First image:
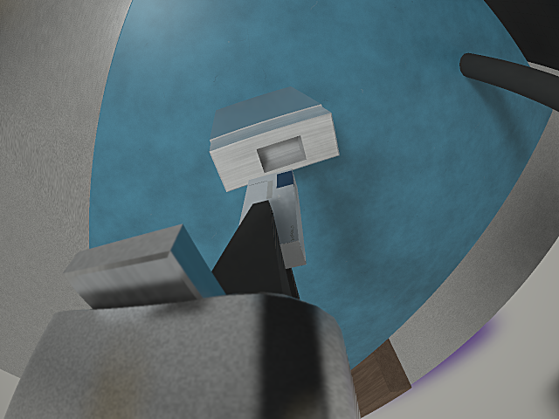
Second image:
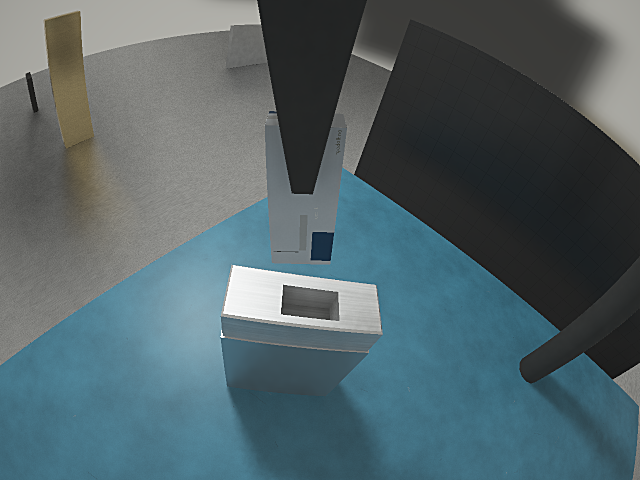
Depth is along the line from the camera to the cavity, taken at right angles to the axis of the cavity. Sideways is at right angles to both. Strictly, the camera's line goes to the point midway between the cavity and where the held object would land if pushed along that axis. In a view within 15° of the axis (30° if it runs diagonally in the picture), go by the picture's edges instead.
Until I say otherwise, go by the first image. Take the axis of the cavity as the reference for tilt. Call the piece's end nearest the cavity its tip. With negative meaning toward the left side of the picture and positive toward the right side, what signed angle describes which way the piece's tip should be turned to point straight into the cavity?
-9°
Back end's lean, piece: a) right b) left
b
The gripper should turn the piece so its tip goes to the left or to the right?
So the tip goes to the left.
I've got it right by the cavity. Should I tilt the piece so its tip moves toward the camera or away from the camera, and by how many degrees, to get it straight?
Tip toward the camera, 4°
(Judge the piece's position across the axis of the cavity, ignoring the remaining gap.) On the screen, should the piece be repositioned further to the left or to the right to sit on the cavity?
It should be repositioned further to the right.
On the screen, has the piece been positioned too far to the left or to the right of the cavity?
It has been positioned too far to the left.
